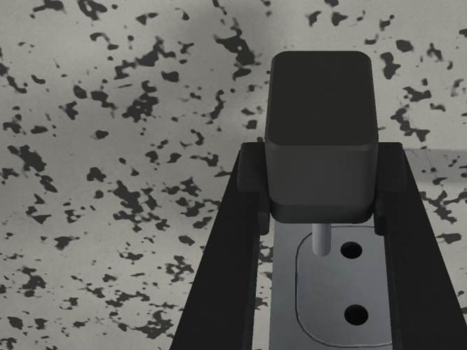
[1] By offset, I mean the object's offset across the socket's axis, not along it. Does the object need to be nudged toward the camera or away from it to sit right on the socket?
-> Toward it
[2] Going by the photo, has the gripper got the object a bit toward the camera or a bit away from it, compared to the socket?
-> A bit away from the camera, 11.0 mm.
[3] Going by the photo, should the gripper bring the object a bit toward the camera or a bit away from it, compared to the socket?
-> A bit toward the camera, 11.0 mm.
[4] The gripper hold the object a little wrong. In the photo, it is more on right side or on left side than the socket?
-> Left side
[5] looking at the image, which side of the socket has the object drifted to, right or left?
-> left
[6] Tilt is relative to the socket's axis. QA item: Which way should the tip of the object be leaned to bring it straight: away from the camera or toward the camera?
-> The tip should be leaned 4° toward the camera.
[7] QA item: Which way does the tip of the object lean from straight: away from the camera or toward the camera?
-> The tip leans 4° away from the camera.
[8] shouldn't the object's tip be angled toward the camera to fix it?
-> yes
